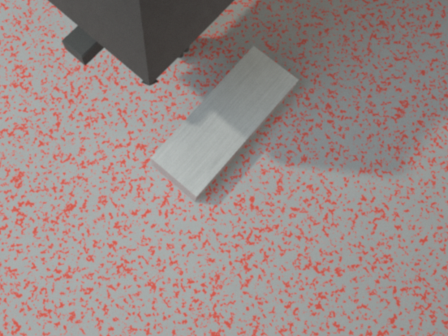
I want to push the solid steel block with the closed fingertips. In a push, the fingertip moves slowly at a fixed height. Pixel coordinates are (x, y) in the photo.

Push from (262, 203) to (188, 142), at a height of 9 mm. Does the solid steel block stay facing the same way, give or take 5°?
No
